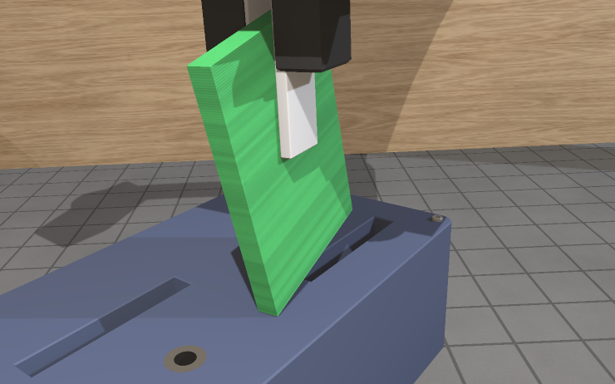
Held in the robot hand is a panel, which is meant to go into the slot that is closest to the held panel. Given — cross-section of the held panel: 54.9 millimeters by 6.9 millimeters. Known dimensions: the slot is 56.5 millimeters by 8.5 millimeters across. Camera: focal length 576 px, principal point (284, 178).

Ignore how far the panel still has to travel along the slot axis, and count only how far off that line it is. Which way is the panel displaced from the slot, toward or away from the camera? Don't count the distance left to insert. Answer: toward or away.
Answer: toward

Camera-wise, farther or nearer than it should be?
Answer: Nearer

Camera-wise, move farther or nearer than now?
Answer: Farther

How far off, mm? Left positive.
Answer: 12.7 mm

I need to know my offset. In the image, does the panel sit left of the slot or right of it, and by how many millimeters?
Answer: Left of it, 12.7 mm

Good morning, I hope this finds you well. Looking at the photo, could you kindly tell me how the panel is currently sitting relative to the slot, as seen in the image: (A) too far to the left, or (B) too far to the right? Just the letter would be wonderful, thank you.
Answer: A

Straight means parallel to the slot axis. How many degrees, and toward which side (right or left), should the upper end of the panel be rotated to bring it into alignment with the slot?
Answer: 8° to the right

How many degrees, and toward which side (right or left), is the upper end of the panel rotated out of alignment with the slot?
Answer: 8° to the left

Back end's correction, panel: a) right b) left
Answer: a

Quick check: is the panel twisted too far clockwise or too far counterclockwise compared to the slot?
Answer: counterclockwise

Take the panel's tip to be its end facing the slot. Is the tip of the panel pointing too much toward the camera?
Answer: No

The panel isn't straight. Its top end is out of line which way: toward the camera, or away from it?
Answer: toward
